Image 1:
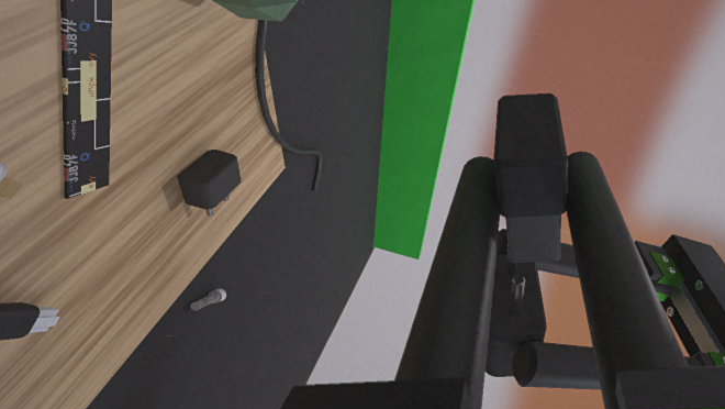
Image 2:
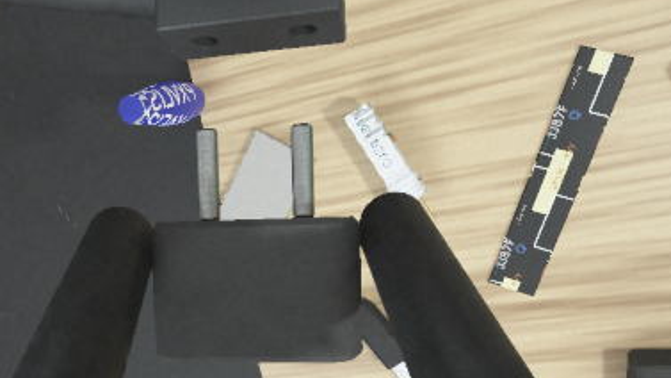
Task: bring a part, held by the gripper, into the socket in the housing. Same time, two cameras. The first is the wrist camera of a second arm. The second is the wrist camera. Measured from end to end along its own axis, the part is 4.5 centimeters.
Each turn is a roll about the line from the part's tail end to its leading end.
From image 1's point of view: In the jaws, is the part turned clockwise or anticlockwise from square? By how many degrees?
clockwise, 6.3°
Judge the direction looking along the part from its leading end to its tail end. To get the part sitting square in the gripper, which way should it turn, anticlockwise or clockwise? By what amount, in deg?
anticlockwise, 6.3°
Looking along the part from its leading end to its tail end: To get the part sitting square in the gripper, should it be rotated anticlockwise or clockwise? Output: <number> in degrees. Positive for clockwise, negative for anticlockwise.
-6.3
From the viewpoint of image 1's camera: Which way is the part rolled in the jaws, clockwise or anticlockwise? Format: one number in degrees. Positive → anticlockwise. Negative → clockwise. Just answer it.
-6.3
